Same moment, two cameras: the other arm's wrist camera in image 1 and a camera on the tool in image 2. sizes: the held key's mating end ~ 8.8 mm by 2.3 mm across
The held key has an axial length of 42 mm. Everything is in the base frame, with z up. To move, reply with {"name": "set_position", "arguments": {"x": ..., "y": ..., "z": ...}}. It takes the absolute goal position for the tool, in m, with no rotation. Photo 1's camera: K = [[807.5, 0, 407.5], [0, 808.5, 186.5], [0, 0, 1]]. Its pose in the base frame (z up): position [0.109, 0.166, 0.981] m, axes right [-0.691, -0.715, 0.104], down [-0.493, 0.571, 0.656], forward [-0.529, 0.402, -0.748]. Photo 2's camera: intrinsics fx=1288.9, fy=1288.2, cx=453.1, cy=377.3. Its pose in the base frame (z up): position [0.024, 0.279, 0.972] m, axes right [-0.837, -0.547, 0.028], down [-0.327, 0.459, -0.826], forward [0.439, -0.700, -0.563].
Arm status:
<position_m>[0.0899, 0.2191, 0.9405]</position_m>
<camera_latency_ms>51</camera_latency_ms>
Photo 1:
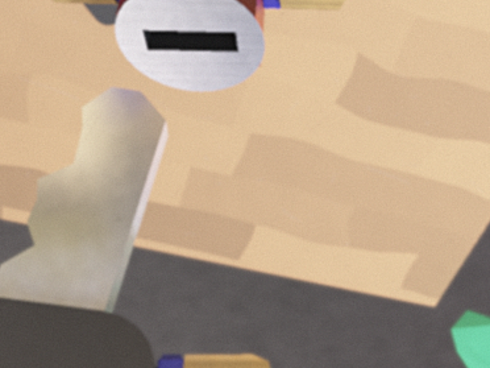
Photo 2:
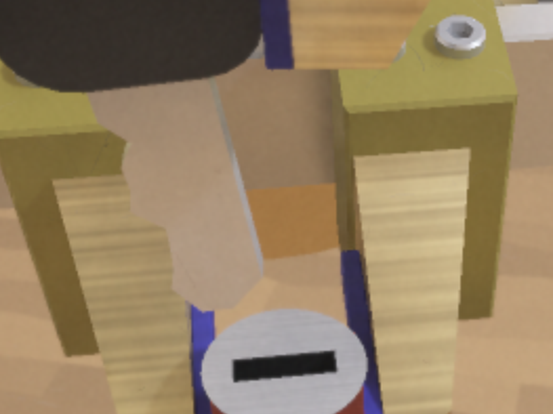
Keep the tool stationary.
{"name": "set_position", "arguments": {"x": 0.0899, "y": 0.2191, "z": 0.9405}}
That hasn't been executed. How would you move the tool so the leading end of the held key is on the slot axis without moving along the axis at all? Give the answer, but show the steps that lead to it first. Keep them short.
Now at [0.0899, 0.2191, 0.9405]
Move by [-0.0040, -0.0030, 0.0001]
x: 0.0899 - 0.0040 = 0.0859
y: 0.2191 - 0.0030 = 0.2161
z: 0.9405 + 0.0001 = 0.9406
Answer: {"name": "set_position", "arguments": {"x": 0.0859, "y": 0.2161, "z": 0.9406}}
